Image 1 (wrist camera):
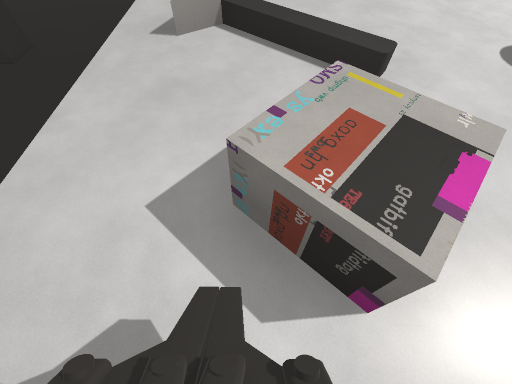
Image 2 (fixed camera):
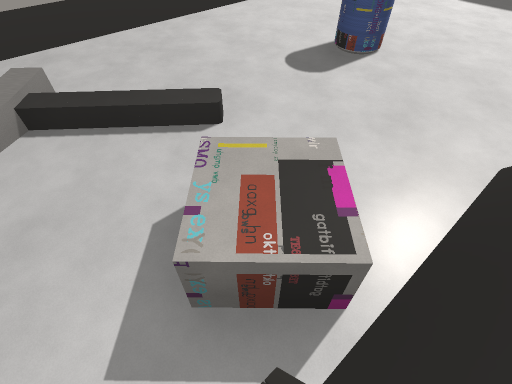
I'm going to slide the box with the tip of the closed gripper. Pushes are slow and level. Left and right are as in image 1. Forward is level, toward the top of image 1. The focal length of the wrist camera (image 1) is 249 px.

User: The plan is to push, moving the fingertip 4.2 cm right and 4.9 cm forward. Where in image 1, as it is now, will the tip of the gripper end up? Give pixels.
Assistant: (324, 195)

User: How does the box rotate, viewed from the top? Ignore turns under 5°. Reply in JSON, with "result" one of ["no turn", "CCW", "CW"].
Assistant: {"result": "no turn"}

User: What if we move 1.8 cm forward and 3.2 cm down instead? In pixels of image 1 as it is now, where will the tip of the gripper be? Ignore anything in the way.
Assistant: (229, 287)

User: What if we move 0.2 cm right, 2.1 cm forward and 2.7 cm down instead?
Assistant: (233, 277)

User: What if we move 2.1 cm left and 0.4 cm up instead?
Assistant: (151, 317)

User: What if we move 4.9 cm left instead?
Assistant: (67, 318)
